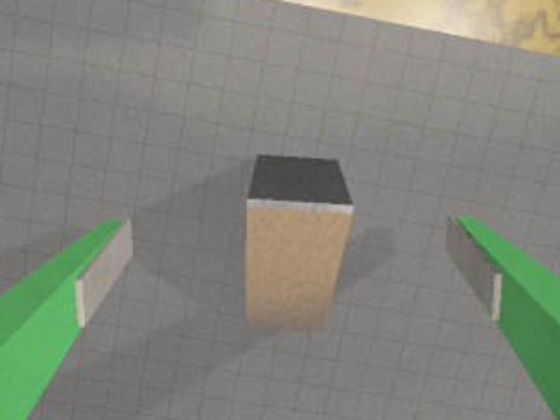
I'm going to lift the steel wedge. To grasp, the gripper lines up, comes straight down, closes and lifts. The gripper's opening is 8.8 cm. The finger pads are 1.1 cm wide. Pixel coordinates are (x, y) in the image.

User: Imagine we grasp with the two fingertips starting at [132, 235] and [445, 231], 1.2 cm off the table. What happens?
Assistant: It's held firmly, and lifts cleanly.
